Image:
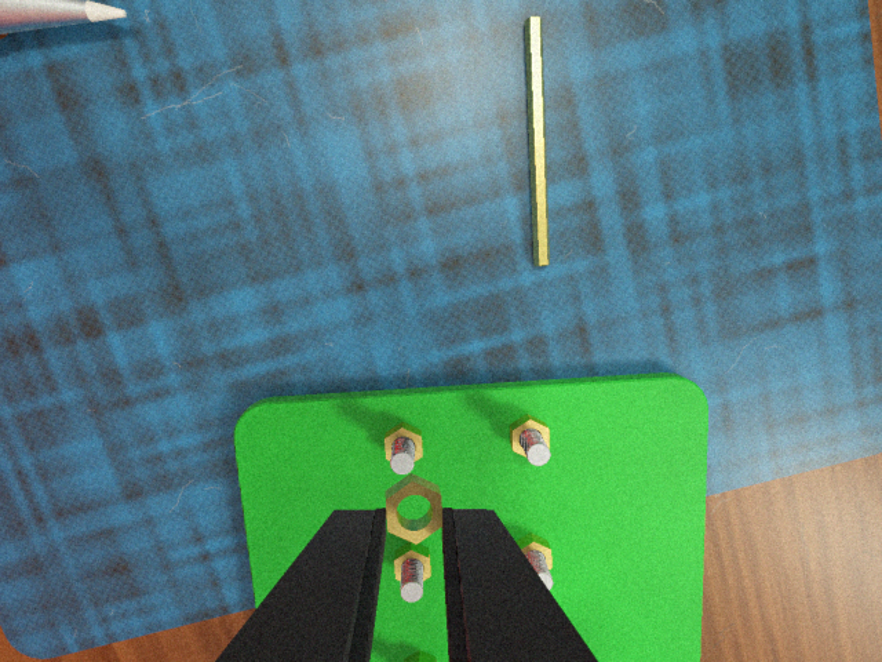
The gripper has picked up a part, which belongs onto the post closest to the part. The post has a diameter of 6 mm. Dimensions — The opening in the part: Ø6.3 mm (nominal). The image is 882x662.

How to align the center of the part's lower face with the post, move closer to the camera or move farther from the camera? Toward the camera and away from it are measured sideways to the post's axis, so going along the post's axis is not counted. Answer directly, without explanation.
Farther
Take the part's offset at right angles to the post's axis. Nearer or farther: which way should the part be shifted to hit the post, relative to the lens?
Farther
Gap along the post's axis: 33.1 mm
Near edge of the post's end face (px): (402, 452)
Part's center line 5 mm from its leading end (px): (414, 512)
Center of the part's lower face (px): (413, 502)
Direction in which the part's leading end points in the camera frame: [-0.10, -0.04, 0.99]
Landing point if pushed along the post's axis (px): (416, 435)
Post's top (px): (402, 463)
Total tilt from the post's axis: 9 degrees
